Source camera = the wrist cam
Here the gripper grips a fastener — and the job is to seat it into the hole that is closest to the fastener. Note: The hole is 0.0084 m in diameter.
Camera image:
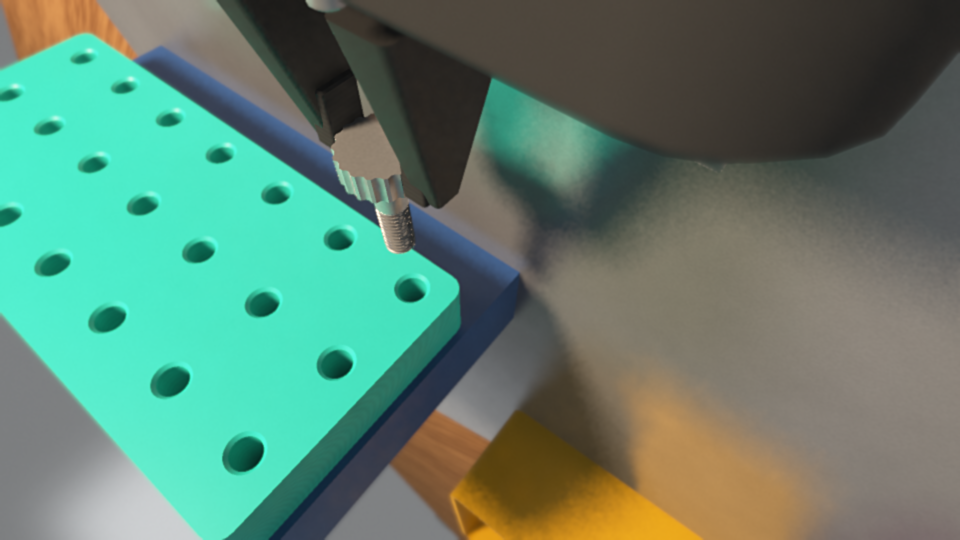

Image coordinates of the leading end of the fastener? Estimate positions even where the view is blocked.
(400, 242)
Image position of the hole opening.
(412, 288)
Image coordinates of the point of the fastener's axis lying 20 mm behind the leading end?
(389, 190)
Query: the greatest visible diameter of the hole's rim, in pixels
30
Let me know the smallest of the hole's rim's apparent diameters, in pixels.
24
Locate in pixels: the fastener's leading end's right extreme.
(415, 239)
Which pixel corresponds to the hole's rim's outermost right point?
(426, 285)
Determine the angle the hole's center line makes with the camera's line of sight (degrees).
33
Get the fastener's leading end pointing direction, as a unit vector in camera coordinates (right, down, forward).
[0.00, 0.54, 0.84]
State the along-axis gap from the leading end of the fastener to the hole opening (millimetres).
20
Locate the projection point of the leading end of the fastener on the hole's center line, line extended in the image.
(404, 246)
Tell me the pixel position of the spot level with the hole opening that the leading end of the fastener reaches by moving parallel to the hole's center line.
(408, 283)
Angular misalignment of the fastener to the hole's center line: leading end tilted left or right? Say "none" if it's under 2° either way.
none
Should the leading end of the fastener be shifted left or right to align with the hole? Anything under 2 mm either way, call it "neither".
neither
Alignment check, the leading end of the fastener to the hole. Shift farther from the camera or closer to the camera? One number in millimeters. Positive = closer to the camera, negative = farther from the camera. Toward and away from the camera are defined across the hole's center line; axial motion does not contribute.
2
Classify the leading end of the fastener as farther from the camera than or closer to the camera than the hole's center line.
Farther
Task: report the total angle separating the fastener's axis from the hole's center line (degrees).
2
